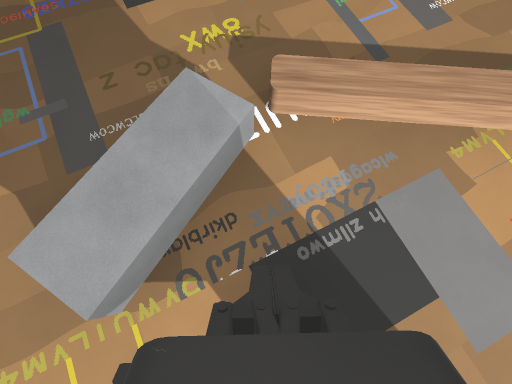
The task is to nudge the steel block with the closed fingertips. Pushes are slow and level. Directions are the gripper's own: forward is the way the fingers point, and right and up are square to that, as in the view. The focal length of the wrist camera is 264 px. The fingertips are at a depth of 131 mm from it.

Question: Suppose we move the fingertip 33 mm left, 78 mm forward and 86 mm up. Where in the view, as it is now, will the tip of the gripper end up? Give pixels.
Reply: (211, 86)

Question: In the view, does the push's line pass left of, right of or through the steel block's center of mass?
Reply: Right of it

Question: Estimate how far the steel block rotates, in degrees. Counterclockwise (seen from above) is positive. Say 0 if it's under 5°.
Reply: 32
